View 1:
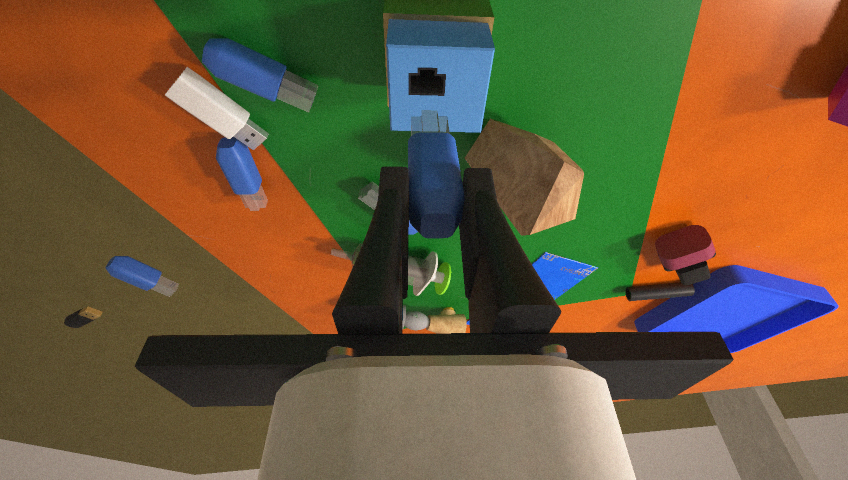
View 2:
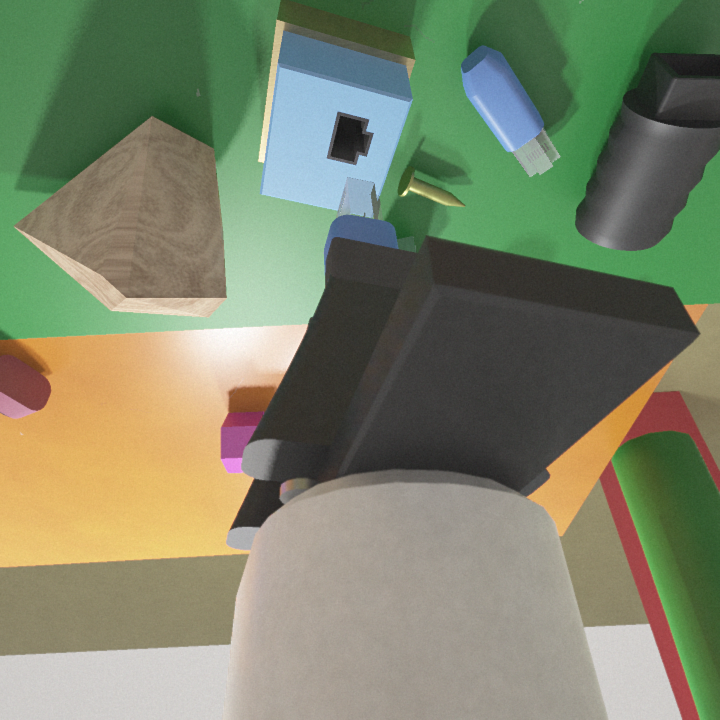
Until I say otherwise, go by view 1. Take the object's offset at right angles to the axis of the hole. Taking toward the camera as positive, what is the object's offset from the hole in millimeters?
1.5 mm

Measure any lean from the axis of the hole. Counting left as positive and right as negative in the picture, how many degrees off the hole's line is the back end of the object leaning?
-2°

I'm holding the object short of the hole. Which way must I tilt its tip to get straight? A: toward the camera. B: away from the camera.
A

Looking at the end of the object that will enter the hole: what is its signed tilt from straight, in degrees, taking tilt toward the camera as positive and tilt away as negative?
-3°

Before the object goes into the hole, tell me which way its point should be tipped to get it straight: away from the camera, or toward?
Toward
